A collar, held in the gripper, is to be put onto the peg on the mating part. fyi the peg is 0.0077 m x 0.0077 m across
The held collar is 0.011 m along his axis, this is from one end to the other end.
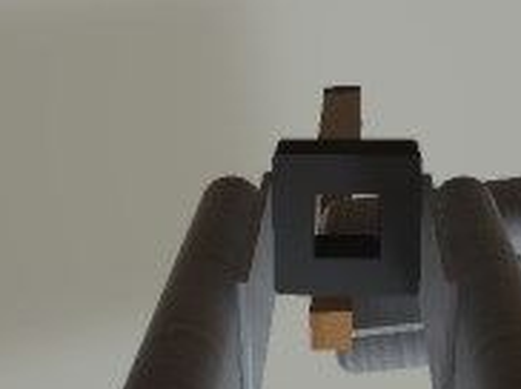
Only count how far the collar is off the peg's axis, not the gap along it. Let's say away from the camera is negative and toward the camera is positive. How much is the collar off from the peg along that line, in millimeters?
+25.2 mm
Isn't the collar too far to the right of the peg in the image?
Yes
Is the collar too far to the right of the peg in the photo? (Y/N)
Y
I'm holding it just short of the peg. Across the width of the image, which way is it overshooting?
To the right.
